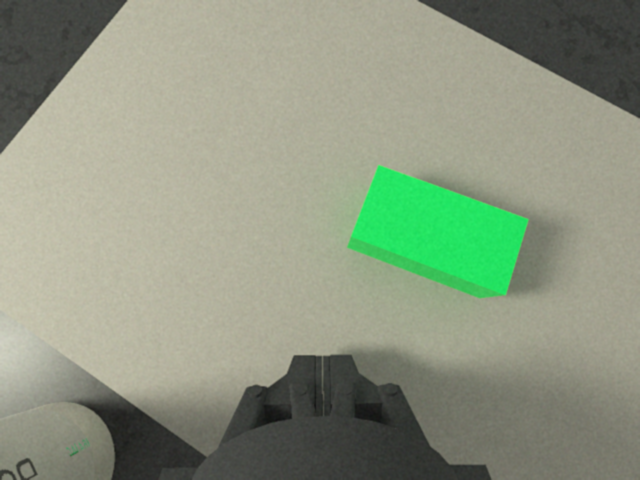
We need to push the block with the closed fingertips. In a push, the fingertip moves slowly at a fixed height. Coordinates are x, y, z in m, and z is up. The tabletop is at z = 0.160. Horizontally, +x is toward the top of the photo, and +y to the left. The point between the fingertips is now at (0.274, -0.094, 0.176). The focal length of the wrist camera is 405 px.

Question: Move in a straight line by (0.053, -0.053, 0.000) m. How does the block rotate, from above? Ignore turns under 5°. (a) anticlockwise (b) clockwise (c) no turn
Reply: a

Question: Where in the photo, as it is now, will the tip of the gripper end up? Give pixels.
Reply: (452, 231)

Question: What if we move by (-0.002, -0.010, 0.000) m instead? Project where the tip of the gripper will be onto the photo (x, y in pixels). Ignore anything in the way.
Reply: (347, 372)
